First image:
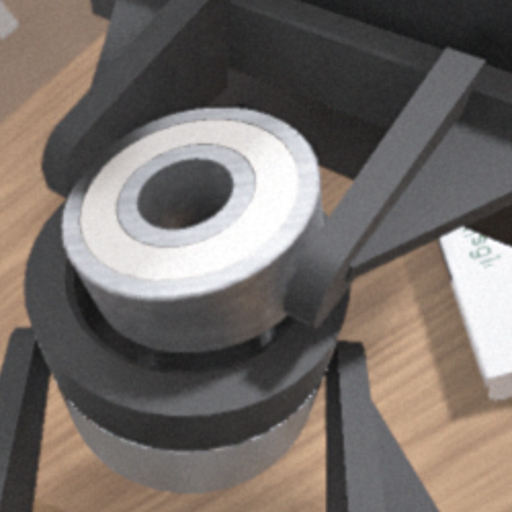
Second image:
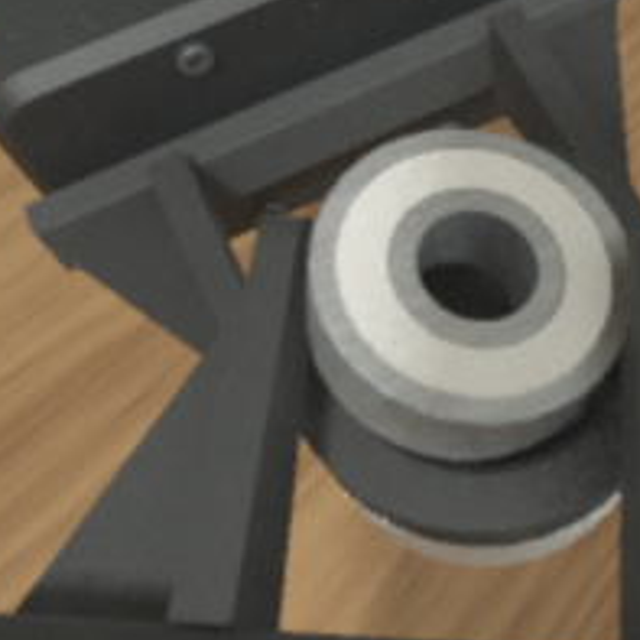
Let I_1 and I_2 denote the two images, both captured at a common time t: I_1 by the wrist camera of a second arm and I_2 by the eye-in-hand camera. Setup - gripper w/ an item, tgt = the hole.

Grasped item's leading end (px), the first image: [203, 253]
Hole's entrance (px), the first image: [186, 267]
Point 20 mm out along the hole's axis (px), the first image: [183, 164]
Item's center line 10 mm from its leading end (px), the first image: [187, 202]
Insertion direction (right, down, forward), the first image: [0.02, 0.49, 0.87]
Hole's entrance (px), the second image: [481, 317]
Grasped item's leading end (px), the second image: [458, 312]
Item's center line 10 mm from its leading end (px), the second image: [474, 272]
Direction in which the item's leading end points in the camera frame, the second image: [-0.19, 0.44, 0.88]
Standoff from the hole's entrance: 3.9 mm
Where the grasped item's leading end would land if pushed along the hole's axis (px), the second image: [459, 324]
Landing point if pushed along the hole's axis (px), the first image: [203, 270]

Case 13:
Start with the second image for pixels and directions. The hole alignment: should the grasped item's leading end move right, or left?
Right

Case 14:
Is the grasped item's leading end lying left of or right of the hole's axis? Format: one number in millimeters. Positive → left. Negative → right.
2.6

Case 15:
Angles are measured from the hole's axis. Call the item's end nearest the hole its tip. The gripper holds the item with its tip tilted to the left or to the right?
The tip is tilted to the left.

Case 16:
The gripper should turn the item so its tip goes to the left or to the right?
So the tip goes to the right.

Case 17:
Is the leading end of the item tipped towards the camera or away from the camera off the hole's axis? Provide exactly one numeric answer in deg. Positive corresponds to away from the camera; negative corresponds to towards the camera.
-3

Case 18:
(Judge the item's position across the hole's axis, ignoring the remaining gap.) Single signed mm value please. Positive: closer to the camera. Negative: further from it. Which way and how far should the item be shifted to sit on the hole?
-0.7
